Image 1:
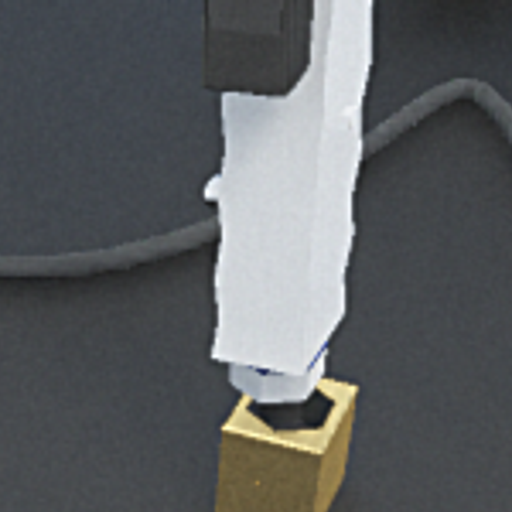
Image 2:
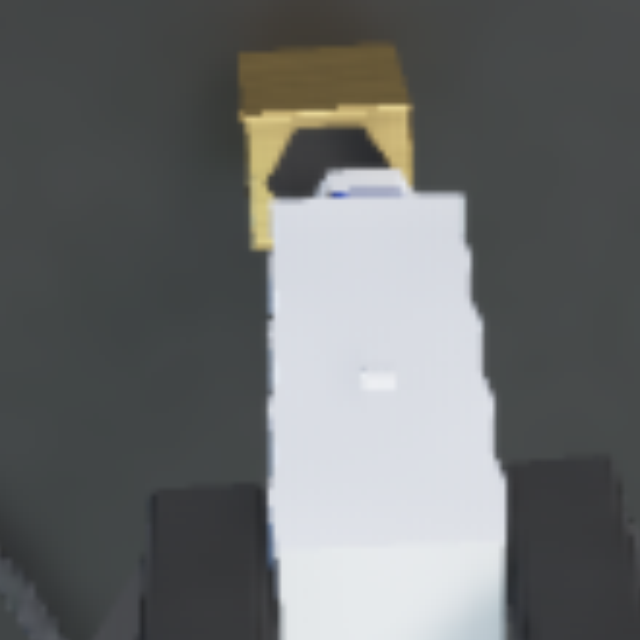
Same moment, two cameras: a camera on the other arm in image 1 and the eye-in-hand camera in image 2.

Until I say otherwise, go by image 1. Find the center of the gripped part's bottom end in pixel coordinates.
(276, 380)

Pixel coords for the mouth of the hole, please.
(291, 405)

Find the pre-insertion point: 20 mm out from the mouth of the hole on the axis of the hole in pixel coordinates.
(305, 288)

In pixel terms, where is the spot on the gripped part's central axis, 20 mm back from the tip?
(285, 253)

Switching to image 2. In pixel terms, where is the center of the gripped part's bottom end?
(364, 217)

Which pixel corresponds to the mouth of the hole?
(331, 179)

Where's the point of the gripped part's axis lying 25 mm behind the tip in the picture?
(374, 351)

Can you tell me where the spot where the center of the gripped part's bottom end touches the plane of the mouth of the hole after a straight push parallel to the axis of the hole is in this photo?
(359, 193)

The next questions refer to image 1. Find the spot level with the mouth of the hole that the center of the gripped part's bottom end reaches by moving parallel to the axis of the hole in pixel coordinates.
(272, 413)

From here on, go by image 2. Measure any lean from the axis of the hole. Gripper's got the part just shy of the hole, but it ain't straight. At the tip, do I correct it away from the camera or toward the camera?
Away

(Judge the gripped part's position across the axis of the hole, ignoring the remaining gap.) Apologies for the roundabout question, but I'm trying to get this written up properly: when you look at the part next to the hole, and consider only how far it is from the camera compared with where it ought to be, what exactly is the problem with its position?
It's too far from the camera

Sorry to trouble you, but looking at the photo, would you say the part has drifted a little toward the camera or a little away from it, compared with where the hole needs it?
away

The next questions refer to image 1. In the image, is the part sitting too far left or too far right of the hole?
Left

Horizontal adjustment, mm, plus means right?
2.6 mm
